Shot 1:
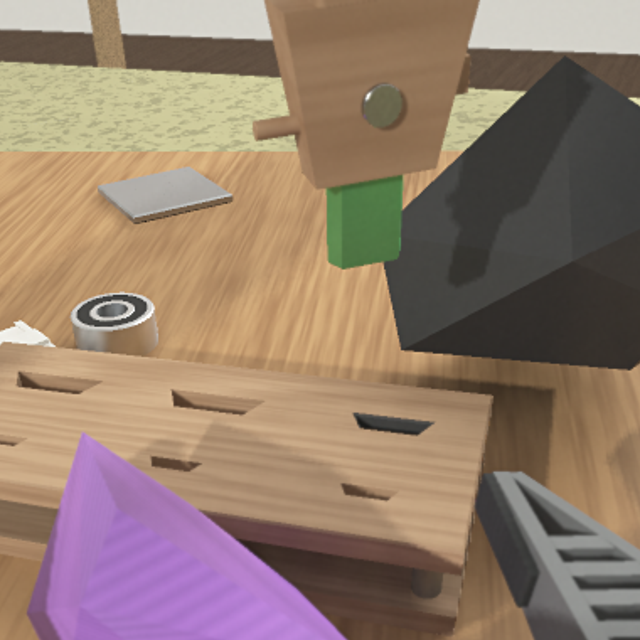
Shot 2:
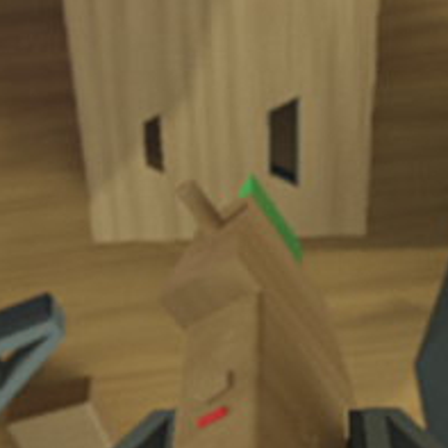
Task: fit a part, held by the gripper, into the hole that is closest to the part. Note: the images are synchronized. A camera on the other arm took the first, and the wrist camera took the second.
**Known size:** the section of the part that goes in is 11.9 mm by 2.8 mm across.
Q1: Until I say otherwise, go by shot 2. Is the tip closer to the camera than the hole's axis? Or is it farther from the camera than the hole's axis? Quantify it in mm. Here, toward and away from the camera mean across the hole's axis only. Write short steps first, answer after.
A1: Shot 2: tip at [267, 212], hole at [283, 143]
Shot 1: tip at [367, 260], hole at [390, 424]
Let g be the gap along the axis, d the offset away from shot 2's camera, and s the offset to the right in shot 2
s ≈ -4.0 mm
In shot 2 it looks 8.2 mm out along the axis: 0.39 g + 0.92 d + 0.03 s = 8.2
In shot 1 it looks 24.9 mm out along the axis: 0.83 g + 0.55 s = 24.9
Solving: g = 32.7 mm, d = -4.8 mm
Answer: 4.8 mm closer
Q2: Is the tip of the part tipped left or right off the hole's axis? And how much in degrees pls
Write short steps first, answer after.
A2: Tip at [267, 212]
30 mm back along its center line: [266, 336]
If it were straight, that would be at [285, 334]
The difference has a component of 18.5 px left
At about 9.06 px/mm, that's 18.5 / 9.06 = 2.0 mm
Its rear end leans asin(2.0 / 30) = 4° that way, so its tip points right
Answer: 4° right
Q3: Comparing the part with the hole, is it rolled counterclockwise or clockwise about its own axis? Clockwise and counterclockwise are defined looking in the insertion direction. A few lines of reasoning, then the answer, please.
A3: Across its tip, its midline runs from [258, 217] to [276, 207]
Matched to the hole, that would run from [257, 212] to [277, 212]
So it's rolled about 32° counterclockwise
Answer: counterclockwise
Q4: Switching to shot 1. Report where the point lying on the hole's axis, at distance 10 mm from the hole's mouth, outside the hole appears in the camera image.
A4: [393, 376]
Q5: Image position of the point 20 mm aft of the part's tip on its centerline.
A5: [369, 125]
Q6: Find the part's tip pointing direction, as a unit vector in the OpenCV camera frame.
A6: [0.07, 0.73, 0.68]
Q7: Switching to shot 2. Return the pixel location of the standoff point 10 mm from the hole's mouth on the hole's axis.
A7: [288, 169]
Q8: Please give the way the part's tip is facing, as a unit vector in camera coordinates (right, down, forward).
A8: [-0.08, -0.63, 0.77]
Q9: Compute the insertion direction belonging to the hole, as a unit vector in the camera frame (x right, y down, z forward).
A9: [-0.14, -0.63, 0.77]
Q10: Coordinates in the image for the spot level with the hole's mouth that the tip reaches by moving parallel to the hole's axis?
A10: [253, 117]
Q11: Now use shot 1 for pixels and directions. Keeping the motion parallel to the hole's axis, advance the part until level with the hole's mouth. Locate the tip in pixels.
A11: [362, 435]
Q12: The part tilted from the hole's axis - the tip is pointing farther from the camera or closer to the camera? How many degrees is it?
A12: 4° farther
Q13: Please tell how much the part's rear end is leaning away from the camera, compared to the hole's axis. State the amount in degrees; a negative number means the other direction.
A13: -4
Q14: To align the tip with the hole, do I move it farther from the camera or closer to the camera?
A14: farther
